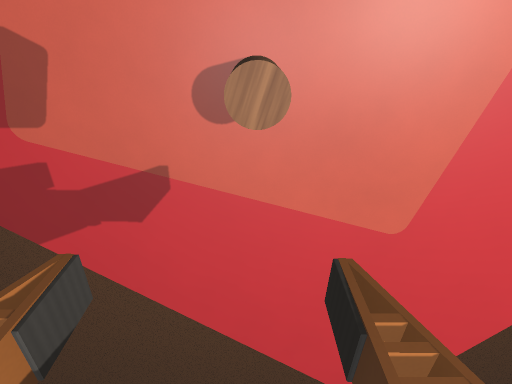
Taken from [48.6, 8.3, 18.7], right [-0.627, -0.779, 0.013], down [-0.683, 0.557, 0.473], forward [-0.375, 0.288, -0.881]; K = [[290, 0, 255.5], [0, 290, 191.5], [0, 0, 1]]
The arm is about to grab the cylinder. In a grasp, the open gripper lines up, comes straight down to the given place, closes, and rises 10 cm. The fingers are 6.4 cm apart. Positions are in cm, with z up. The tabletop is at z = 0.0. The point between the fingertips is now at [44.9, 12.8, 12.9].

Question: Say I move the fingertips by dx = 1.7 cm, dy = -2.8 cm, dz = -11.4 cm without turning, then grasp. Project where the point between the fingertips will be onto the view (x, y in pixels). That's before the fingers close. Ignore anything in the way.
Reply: [250, 89]

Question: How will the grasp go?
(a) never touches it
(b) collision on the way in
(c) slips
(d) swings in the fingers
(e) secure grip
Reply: e

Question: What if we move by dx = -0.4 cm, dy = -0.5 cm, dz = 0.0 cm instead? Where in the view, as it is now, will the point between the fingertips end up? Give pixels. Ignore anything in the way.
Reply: [234, 278]

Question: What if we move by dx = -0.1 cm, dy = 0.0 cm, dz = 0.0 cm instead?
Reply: [210, 281]

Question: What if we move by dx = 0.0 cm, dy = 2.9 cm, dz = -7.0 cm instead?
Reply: [184, 204]

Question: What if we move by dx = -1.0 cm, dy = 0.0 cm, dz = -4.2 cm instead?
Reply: [239, 217]

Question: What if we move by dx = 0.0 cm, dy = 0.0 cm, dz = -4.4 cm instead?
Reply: [223, 197]

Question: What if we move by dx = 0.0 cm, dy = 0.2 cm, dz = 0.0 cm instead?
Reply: [203, 281]

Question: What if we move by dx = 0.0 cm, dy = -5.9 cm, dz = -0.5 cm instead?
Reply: [404, 138]

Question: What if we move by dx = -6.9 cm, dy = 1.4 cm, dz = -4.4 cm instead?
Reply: [294, 304]
